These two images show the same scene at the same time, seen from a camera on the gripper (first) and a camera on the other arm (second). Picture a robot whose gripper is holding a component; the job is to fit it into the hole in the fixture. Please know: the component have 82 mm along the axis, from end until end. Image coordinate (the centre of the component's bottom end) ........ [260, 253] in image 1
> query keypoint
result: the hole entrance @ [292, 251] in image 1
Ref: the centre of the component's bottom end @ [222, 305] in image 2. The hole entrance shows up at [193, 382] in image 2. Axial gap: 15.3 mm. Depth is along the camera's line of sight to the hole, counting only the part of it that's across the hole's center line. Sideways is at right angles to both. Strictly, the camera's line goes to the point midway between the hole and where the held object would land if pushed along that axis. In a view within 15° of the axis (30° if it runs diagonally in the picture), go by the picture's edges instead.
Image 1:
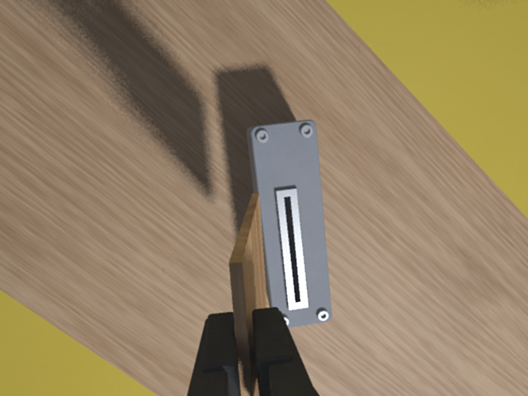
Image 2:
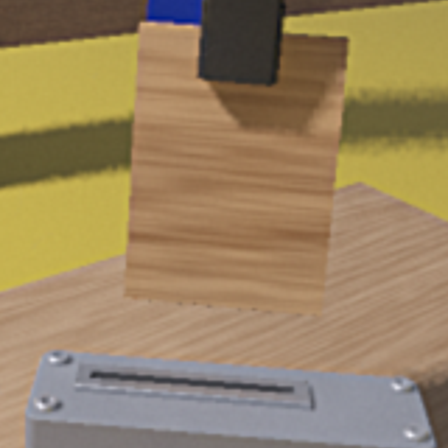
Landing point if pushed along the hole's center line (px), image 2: [218, 349]
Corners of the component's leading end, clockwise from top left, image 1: [252, 193], [259, 192], [267, 309], [260, 309]
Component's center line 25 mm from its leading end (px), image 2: [228, 225]
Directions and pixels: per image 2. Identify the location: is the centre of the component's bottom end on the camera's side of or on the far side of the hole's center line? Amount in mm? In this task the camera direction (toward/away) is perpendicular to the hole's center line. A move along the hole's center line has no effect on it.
18.1 mm to the far side
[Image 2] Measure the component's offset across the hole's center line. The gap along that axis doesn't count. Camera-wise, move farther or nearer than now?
Nearer
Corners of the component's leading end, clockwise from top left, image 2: [124, 294], [321, 312], [321, 316], [123, 298]
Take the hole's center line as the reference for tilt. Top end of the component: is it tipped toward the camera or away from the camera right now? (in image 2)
away
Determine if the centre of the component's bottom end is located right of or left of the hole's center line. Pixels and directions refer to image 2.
Right
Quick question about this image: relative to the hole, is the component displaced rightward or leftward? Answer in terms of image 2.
It's displaced rightward.
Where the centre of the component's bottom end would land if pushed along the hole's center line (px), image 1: [257, 243]
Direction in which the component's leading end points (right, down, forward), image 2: [-0.06, 0.98, 0.20]
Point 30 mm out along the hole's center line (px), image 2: [200, 289]
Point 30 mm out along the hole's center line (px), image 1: [304, 274]
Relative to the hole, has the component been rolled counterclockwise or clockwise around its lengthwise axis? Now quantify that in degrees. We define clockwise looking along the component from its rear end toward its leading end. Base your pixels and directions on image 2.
3 degrees clockwise
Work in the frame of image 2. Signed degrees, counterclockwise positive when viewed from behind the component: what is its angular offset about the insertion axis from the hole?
-3
